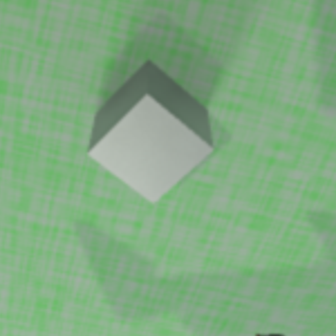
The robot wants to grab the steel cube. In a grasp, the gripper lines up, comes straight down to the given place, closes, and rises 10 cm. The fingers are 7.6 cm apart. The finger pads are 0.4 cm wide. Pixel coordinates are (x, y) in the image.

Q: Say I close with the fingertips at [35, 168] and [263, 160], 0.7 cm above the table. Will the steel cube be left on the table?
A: Yes.
